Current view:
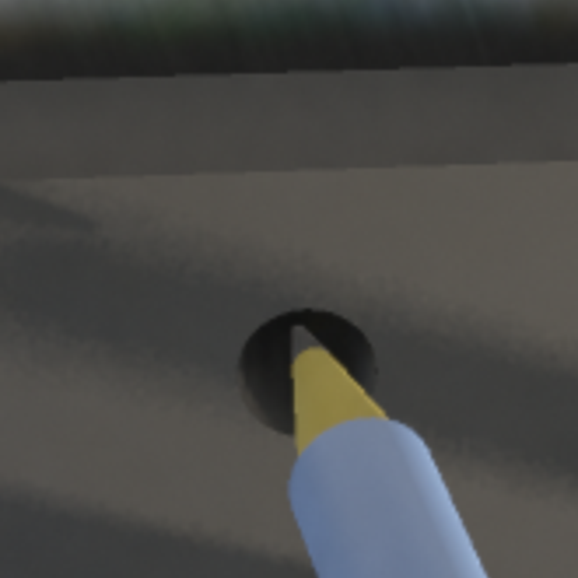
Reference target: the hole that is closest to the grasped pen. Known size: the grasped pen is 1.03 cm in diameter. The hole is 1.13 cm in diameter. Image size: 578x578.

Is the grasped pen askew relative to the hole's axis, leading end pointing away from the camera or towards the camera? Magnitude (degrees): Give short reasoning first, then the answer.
Leading end at [298, 331]
30 mm back along its center line: [386, 541]
If it were straight, that would be at [309, 513]
The difference has a component of 37.6 px away from the camera
At about 13.2 px/mm, that's 37.6 / 13.2 = 2.8 mm
Its tail end leans asin(2.8 / 30) = 5° that way, so its leading end points towards the camera
Final answer: Towards, 5°
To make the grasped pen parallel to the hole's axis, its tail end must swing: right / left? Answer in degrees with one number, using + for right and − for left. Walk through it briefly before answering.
Leading end at [298, 331]
30 mm back along its center line: [386, 541]
If it were straight, that would be at [309, 513]
The difference has a component of 74.7 px right
At about 14.82 px/mm, that's 74.7 / 14.82 = 5.0 mm
Its tail end leans asin(5.0 / 30) = 10° that way, so its leading end points left
Final answer: -10
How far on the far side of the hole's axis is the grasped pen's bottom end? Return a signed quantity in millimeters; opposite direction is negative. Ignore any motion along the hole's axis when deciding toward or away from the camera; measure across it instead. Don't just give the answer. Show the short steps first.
Leading end at [298, 331], hole at [307, 373]
Gap along the axis ≈ 9.5 mm
Pushed straight in, it lands at [295, 282]
Its miss has a component of 91.9 px towards the camera
Scale that way ≈ 11.52 px/mm
Offset = 91.9 / 11.52 = 8.0 mm
Final answer: -8.0
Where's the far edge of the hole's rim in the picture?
[311, 437]
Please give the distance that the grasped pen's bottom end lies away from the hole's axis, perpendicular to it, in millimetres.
8.0 mm
